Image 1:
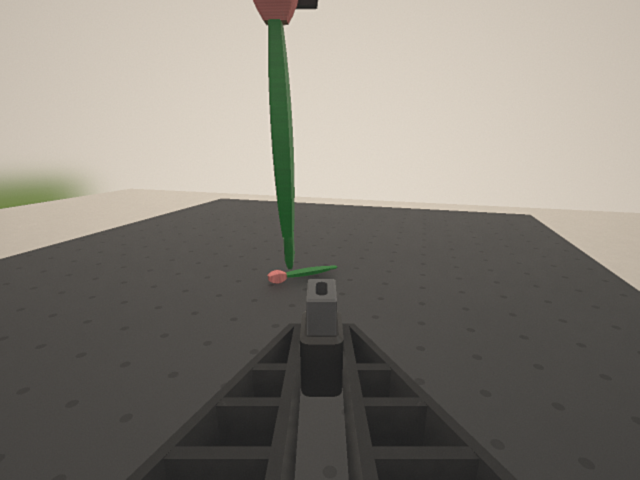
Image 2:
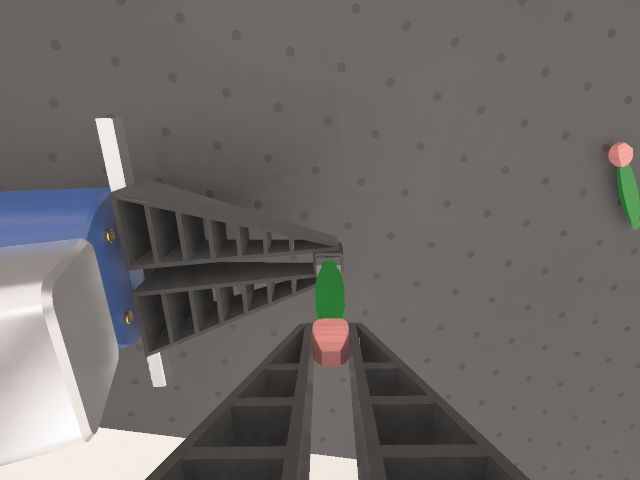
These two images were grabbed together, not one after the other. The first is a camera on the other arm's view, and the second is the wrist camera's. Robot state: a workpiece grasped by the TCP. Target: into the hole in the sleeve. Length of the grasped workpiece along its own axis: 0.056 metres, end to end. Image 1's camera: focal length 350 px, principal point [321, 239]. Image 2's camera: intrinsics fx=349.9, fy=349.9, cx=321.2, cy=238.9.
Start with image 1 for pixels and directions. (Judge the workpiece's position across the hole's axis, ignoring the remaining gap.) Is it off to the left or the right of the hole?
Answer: left
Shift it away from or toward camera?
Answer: Toward
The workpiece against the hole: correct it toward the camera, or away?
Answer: toward the camera
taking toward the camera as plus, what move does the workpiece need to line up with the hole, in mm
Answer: +1 mm
